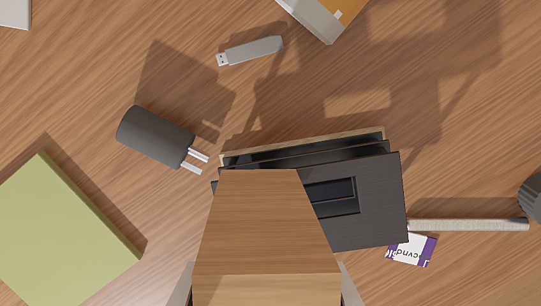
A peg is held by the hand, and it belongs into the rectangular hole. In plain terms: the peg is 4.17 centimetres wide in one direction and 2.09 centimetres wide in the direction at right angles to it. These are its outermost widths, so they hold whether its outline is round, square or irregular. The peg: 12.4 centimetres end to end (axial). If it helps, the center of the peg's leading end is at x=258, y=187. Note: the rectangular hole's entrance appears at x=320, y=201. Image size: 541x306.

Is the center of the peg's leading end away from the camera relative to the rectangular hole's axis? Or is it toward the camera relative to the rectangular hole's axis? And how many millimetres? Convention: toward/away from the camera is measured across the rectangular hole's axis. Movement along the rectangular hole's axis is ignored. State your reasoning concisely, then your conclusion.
Leading end at x=258, y=187, rectangular hole at x=320, y=201
Gap along the axis ≈ 7.1 mm
Pushed straight in, it lands at x=259, y=182
Its miss has a component of 18.9 px toward the camera
Scale that way ≈ 1.59 px/mm
Offset = 18.9 / 1.59 = 11.9 mm
=> 11.9 mm toward

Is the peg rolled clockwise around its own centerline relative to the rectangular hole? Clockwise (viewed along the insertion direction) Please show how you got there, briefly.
Across its leading end, its midline runs from x=221, y=187 to x=295, y=186
Matched to the rectangular hole, that would run from x=222, y=194 to x=294, y=180
So it's rolled about 11° clockwise
=> yes

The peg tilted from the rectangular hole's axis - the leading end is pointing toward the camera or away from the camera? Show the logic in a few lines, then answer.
If it were straight, the peg would be seen about 22° from end-on
It's seen about 16° from end-on
Its rear end leans 22 - 16 = 6° toward the camera, so its leading end points away from the camera
=> away

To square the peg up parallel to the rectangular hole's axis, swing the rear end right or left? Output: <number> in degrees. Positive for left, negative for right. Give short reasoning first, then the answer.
Leading end at x=258, y=187
50 mm back along its center line: x=260, y=217
If it were straight, that would be at x=251, y=227
The difference has a component of 9.7 px right
At about 2.2 px/mm, that's 9.7 / 2.2 = 4.4 mm
Its rear end leans asin(4.4 / 50) = 5° that way, so its leading end points left
=> 5

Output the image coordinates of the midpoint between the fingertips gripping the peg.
x=265, y=269

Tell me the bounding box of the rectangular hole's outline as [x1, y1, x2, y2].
[279, 176, 360, 225]

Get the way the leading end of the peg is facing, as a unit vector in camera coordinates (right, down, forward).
[-0.03, -0.20, 0.98]

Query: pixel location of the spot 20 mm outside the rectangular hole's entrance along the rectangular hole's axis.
x=322, y=216

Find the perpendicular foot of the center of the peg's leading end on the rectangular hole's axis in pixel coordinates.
x=321, y=206
